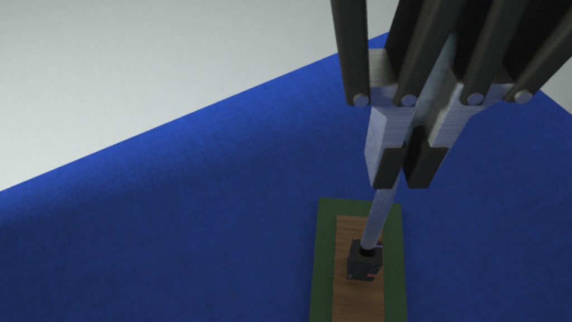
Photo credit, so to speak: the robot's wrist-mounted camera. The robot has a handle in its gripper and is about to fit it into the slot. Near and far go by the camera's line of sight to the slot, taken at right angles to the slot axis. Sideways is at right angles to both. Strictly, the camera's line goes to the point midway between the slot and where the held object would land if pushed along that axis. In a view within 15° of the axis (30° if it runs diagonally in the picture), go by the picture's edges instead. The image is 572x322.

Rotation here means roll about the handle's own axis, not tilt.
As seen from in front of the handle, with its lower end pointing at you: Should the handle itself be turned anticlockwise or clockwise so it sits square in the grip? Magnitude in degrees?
9° clockwise

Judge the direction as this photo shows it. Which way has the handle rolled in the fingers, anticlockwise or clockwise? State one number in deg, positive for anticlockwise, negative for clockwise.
-9

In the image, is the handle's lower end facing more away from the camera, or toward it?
Away
